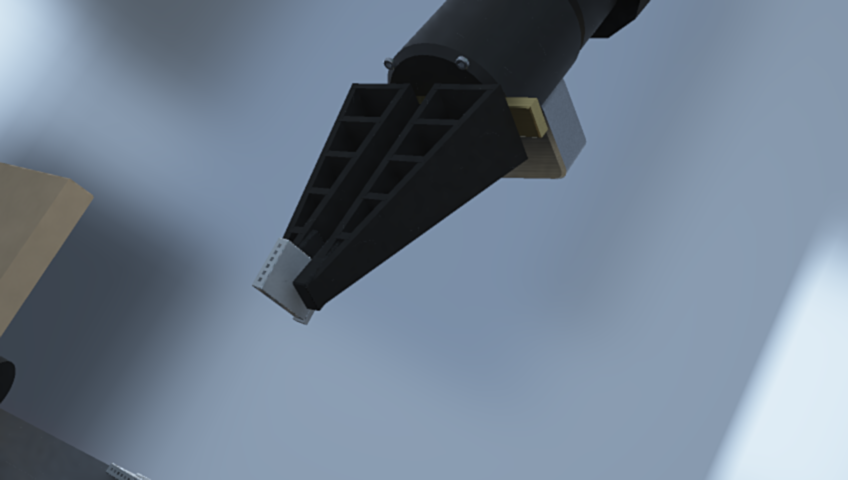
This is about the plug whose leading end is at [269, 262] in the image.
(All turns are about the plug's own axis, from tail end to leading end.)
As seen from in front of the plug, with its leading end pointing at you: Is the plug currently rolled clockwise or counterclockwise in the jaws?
clockwise
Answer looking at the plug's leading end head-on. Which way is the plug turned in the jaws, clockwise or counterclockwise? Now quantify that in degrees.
7° clockwise
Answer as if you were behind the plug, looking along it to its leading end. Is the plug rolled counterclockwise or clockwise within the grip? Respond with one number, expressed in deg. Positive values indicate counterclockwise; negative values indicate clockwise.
+7
